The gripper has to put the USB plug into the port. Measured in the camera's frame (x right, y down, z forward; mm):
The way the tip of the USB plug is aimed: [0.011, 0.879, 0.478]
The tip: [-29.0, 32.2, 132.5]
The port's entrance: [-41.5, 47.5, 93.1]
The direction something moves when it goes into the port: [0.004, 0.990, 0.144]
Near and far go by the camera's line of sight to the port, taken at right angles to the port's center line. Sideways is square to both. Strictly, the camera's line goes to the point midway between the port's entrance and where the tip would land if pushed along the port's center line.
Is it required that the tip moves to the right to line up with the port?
no
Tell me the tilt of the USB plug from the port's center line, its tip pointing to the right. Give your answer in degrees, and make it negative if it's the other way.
+6.7
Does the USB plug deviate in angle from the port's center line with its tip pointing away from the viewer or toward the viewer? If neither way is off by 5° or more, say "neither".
away
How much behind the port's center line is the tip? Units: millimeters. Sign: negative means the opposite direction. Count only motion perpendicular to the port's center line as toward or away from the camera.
+35.0
